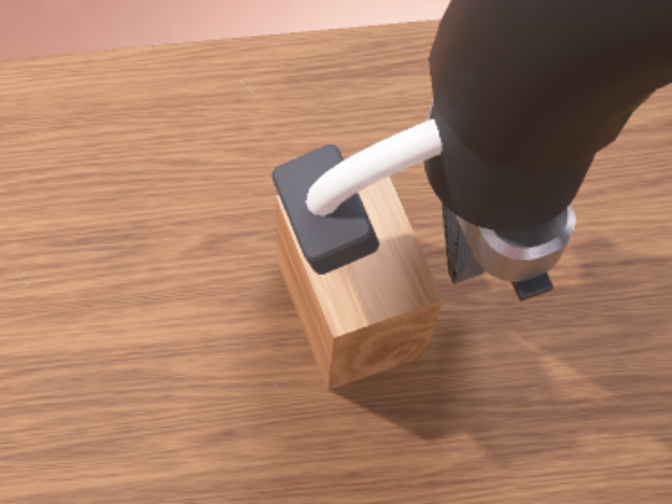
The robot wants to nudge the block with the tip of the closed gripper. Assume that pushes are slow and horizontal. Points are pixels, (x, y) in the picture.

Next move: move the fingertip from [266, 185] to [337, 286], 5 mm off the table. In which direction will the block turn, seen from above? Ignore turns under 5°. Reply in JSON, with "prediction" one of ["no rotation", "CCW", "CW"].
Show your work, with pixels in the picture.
In the picture, it goes mostly down.
The center of mass is at [354, 279]. Projected to the push's height, it's at [350, 304].
The push's line passes through the center of mass.
Pushing down, through the center of mass, slides it with almost no turn.
Answer: {"prediction": "no rotation"}
